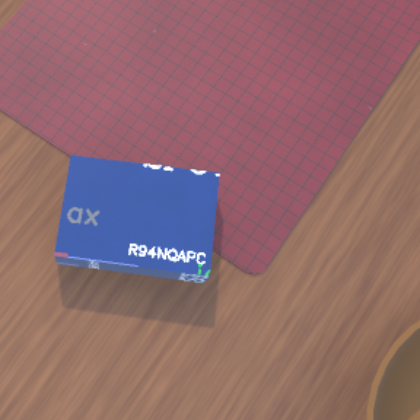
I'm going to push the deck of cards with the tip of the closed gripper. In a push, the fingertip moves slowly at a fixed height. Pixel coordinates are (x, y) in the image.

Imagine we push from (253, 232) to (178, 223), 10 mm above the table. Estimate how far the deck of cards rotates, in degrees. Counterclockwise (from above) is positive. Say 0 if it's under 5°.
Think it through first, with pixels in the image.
In the image, it goes mostly left.
The center of mass is at (137, 218).
The push's line passes through the center of mass.
Pushing left, through the center of mass, slides it with almost no turn.
Answer: 0
